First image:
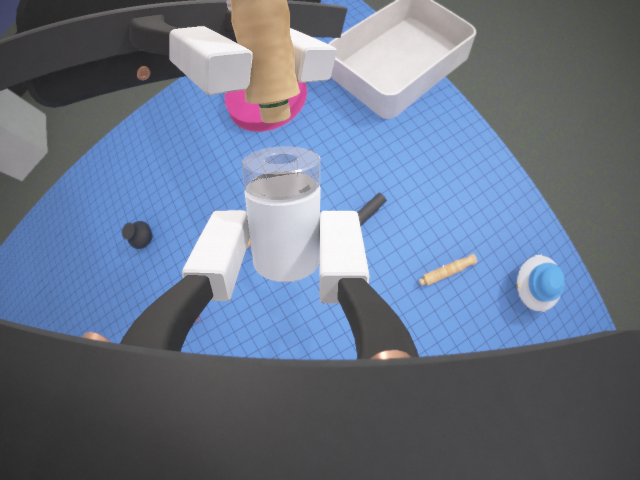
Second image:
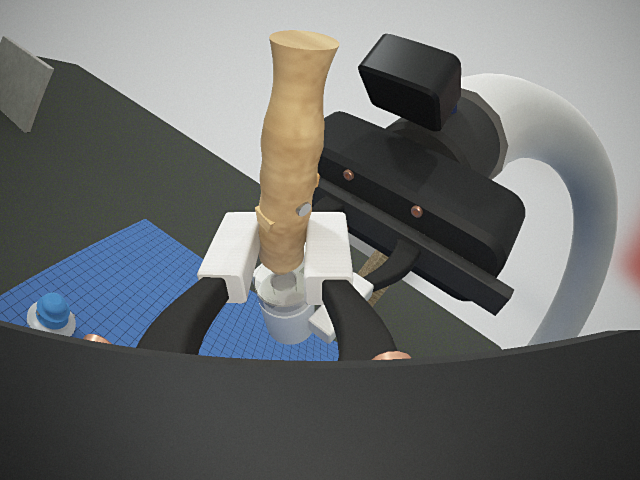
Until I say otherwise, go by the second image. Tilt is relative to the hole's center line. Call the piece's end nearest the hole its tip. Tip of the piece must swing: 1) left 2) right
2
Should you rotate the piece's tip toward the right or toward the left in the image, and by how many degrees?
Toward the right, 8°
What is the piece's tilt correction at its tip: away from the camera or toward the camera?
The tip needs 2° toward the camera.
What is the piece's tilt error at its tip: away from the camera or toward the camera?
The tip is off by 2° away from the camera.
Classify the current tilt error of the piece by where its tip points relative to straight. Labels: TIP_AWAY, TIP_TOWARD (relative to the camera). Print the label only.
TIP_AWAY
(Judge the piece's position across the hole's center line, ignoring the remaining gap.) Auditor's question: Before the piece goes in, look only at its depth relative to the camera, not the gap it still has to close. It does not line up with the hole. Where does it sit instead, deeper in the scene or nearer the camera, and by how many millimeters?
Nearer the camera, 1.3 mm
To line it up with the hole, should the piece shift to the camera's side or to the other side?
the other side
